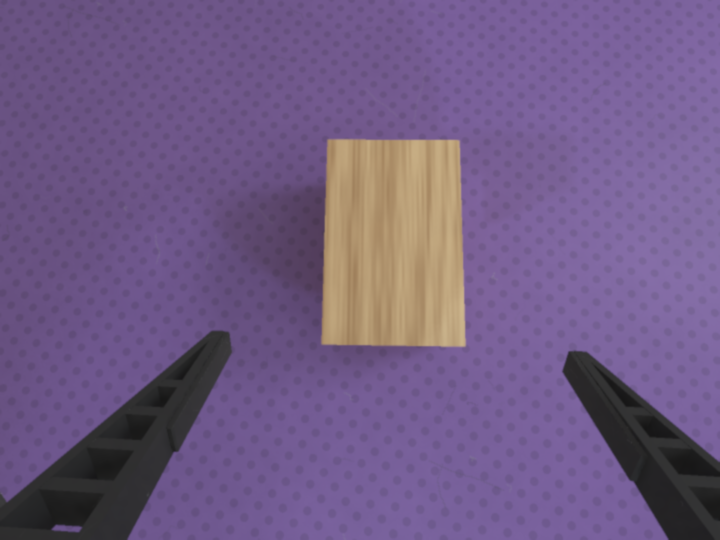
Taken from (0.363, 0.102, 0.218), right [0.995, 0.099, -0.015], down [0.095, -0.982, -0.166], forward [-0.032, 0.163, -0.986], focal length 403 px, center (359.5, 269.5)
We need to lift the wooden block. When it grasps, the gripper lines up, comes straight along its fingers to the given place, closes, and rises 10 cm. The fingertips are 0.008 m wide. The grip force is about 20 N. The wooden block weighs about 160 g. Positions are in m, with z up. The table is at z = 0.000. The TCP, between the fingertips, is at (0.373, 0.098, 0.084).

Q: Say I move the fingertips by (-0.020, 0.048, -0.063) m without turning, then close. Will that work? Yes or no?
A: Yes

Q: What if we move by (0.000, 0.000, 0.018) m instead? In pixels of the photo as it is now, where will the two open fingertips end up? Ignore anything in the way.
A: (209, 342) and (596, 364)

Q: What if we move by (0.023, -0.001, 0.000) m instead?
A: (300, 351) and (637, 370)

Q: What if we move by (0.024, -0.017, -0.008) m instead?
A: (301, 400) and (624, 420)

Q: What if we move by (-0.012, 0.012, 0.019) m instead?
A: (175, 296) and (554, 317)

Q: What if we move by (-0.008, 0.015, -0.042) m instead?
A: (250, 305) and (500, 319)

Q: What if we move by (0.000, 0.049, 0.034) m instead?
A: (217, 156) and (630, 175)

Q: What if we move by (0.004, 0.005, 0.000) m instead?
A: (245, 326) and (577, 345)

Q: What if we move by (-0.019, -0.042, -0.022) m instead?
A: (182, 451) and (479, 470)
